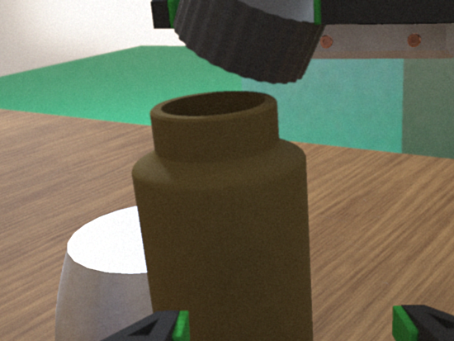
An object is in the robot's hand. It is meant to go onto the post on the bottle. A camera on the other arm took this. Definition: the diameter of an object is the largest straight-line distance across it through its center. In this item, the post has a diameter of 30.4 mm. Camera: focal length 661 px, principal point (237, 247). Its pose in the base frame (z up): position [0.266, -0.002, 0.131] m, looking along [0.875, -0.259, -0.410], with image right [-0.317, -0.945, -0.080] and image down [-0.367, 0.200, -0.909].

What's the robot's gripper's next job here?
Tilt the object's back end 23° to the left and 16° further from the camera, pivoting on its bottom. Shift the object 7.8 mm to the left and 15.2 mm nearer to the camera. Then push it straight on.
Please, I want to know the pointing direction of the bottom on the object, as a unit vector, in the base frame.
[0.35, 0.31, -0.88]
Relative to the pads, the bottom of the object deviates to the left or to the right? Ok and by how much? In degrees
left, 28°
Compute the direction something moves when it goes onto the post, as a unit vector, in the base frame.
[0.00, 0.00, -1.00]
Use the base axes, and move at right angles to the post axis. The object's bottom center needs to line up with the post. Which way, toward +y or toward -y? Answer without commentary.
+y
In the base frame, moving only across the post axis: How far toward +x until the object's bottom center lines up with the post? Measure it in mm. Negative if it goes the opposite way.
-12.3
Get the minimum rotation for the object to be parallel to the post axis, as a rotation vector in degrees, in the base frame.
[-18, 21, 0]
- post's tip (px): (213, 103)
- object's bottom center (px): (240, 47)
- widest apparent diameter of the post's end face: 123 px
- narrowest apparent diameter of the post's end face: 26 px
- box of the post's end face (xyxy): [152, 90, 274, 118]
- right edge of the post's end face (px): (274, 98)
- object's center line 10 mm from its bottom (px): (254, 9)
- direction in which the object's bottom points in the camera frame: [-0.33, 0.73, 0.59]
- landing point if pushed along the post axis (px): (243, 88)
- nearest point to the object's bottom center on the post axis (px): (208, 58)
